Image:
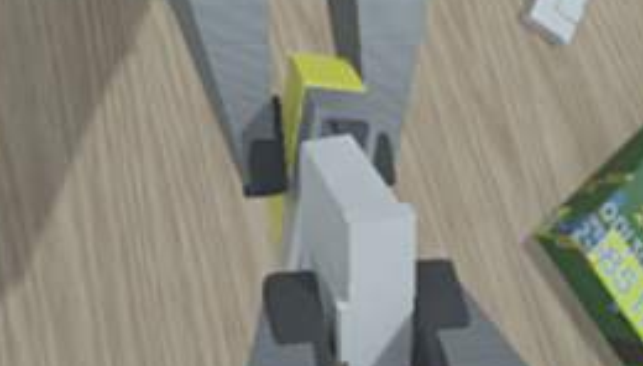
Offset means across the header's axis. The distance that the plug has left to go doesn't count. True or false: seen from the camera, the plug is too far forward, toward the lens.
True
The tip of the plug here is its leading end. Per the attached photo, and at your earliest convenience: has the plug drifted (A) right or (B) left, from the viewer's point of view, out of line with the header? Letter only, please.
B
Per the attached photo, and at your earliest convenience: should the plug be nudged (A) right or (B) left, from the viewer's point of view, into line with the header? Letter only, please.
A
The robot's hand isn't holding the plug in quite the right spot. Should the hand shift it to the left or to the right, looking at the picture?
It should shift it to the right.
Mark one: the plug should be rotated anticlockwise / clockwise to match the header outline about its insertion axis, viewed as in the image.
clockwise
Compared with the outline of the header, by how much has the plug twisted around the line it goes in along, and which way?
Anticlockwise, 11°.
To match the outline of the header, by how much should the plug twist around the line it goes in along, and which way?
Clockwise, 11°.
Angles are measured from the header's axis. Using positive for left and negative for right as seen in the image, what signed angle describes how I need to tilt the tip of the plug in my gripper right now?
-6°
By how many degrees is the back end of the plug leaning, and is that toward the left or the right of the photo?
6°, toward the right.
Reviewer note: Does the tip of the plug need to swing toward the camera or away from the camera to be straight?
The tip needs to swing 7° away from the camera.
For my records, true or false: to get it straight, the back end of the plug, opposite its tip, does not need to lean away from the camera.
True
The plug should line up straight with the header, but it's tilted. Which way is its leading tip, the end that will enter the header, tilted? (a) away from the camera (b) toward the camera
b
